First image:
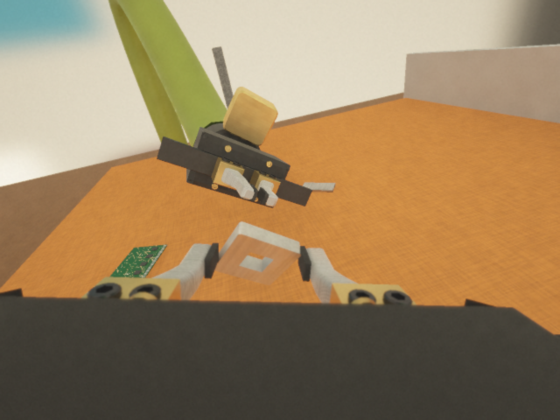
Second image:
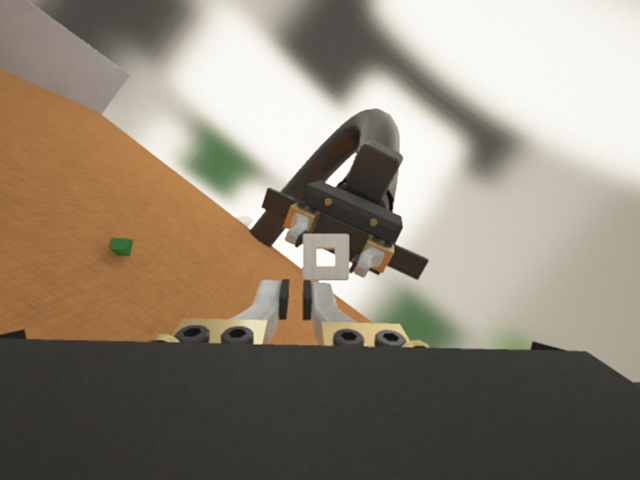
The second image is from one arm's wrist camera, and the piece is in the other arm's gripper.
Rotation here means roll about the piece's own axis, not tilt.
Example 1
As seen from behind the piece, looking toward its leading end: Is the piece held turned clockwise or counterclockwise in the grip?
clockwise
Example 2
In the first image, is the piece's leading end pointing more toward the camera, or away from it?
away
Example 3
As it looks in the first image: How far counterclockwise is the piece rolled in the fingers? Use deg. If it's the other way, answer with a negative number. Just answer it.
-25
